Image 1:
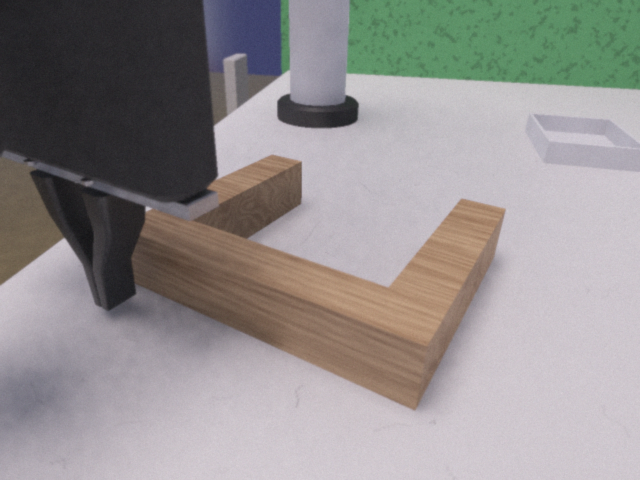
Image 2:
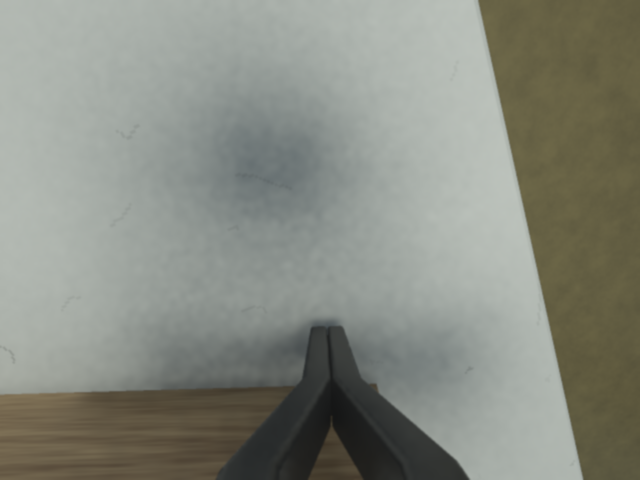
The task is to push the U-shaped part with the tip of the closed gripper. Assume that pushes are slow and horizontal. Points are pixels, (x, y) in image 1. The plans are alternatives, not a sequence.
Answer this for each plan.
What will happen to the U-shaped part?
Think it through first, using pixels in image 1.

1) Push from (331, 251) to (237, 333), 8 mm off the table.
Center of mass: (306, 255)
Looking along the push, its line passes 3 mm left of the center of mass.
That leaves almost no lever to turn it.
Answer: It slides along with almost no turn.

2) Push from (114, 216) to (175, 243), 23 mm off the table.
Center of mass: (306, 255)
Looking along the push, its line passes 38 mm right of the center of mass.
Pushing on the right turns it counterclockwise.
Answer: It slides, and turns counterclockwise by about 5° (seen from above).
